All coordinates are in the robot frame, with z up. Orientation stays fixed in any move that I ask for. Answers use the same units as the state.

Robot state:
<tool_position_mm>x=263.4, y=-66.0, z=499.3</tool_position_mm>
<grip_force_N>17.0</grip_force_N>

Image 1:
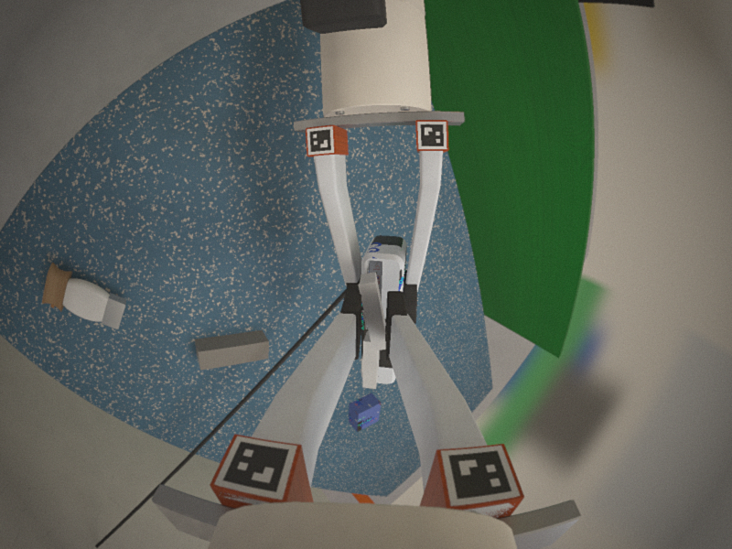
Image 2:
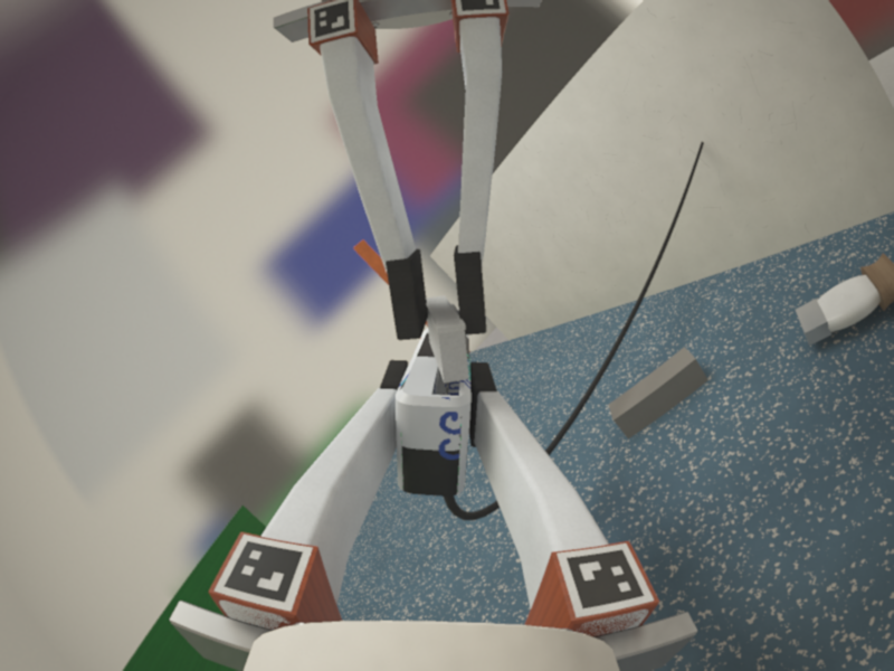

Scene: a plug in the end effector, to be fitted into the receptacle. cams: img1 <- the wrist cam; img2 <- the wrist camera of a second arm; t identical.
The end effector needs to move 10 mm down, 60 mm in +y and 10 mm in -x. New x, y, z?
x=253.4, y=-6.0, z=489.3
